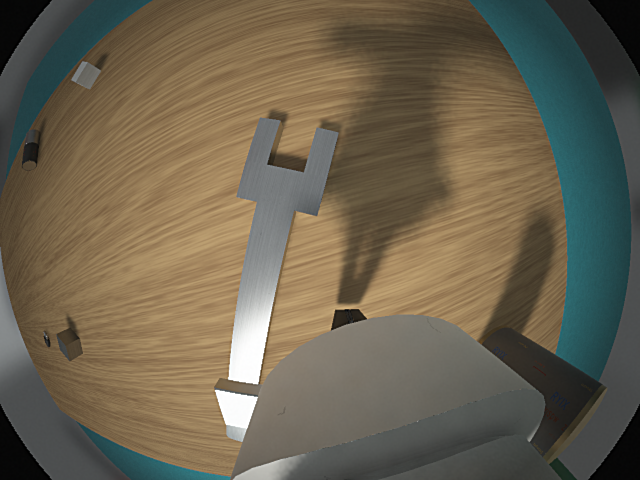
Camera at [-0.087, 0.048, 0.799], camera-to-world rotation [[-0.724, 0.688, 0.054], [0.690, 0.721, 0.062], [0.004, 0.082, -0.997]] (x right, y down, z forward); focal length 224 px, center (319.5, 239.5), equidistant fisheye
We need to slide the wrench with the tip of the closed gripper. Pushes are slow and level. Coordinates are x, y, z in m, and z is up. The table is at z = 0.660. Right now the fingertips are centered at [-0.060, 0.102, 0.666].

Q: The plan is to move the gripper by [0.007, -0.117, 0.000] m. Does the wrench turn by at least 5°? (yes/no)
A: yes
